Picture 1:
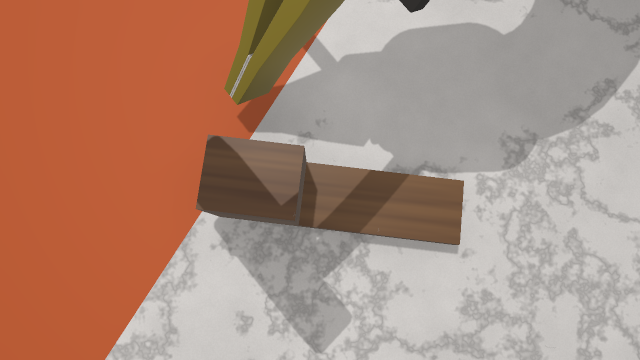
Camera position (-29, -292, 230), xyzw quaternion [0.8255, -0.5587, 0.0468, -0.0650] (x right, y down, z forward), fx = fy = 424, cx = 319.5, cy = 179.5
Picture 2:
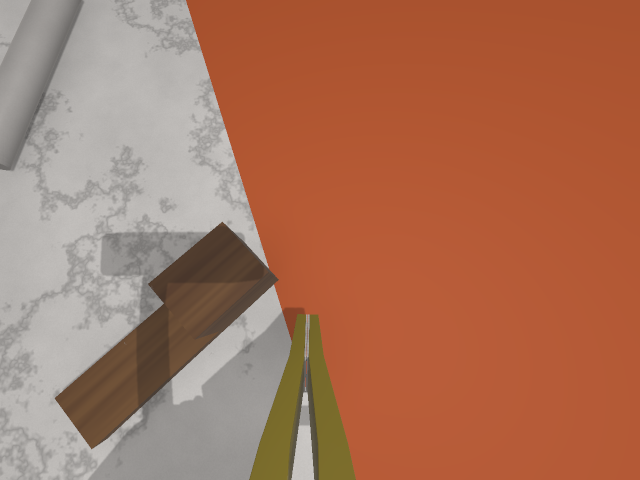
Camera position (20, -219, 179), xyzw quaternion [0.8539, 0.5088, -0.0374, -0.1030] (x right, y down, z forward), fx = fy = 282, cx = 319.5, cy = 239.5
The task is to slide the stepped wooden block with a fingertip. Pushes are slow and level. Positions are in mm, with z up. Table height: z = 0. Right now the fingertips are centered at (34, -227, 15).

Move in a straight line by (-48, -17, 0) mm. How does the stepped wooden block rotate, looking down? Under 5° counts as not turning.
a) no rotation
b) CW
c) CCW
c

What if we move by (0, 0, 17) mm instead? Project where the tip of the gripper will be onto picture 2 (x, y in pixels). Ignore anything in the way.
(307, 334)

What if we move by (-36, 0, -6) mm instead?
(278, 274)
